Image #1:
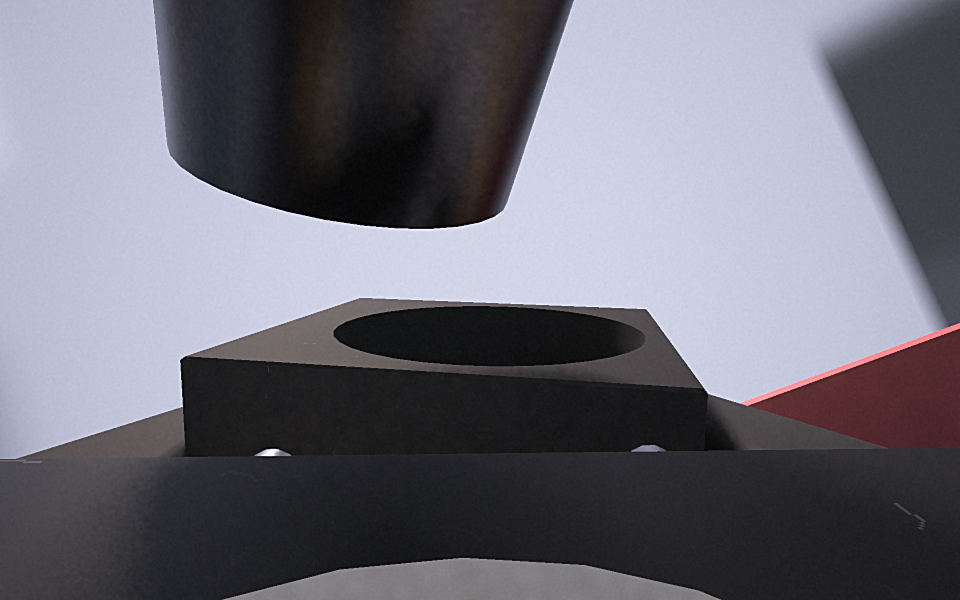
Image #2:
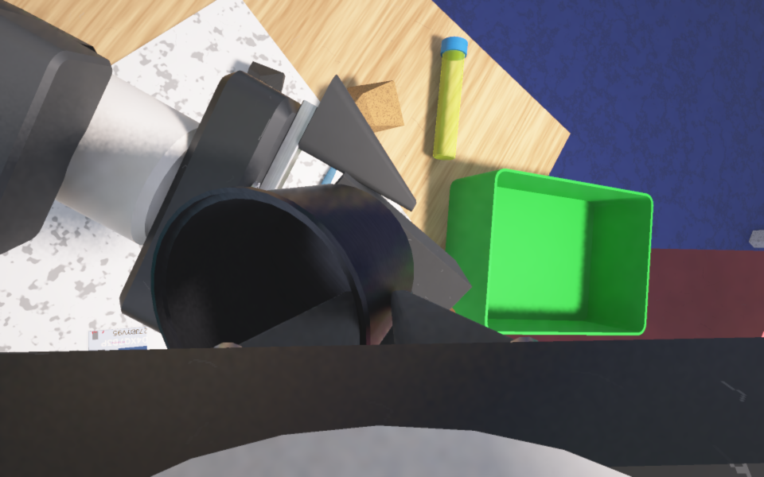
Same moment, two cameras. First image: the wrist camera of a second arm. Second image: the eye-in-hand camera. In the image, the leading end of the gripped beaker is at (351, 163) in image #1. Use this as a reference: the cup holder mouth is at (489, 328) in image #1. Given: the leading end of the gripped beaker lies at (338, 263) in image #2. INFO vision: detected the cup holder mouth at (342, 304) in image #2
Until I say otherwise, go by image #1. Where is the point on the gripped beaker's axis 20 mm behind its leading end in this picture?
(369, 11)

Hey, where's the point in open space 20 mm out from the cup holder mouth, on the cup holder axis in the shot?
(491, 209)

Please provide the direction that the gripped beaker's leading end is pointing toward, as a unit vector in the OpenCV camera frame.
[-0.22, 0.86, 0.45]

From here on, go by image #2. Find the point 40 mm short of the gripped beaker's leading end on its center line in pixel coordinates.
(252, 313)

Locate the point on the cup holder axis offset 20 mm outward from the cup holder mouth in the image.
(338, 328)

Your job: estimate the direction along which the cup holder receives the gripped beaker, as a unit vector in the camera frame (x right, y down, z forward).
[-0.02, -0.23, 0.97]

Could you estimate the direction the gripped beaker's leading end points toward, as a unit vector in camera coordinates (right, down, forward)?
[0.37, -0.22, 0.90]

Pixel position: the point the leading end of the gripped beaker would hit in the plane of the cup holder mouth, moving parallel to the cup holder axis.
(344, 241)

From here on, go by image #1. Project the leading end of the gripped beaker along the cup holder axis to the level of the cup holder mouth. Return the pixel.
(353, 340)

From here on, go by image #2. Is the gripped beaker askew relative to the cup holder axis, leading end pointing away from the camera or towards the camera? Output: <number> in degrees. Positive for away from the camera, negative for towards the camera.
-6

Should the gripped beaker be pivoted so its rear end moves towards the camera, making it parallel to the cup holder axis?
yes

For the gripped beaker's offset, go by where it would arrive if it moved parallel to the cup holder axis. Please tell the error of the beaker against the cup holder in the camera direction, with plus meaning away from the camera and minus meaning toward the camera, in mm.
-23.1 mm

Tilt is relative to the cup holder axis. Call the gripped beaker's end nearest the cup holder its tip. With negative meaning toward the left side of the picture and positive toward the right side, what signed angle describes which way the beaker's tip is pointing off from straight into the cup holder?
+22°

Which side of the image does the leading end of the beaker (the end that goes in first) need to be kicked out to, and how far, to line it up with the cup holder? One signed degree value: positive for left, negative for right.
22°

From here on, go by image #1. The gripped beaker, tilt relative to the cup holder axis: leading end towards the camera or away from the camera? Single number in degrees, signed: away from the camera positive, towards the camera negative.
21

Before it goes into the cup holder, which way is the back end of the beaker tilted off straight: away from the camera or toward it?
The back end is tilted 21° toward the camera.

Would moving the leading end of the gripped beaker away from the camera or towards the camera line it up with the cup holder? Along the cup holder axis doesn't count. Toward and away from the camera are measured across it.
away
